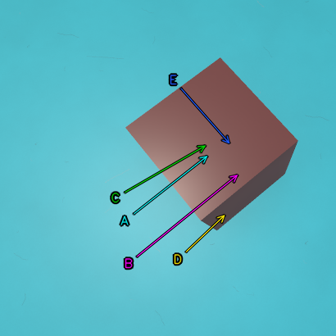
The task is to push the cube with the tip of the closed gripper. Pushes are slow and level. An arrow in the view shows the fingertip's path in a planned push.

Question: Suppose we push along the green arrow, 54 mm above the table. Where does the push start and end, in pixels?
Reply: From [124, 192] to [204, 146]

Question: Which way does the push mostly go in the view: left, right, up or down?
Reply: right

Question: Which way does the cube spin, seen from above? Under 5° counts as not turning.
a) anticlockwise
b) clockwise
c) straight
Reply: c
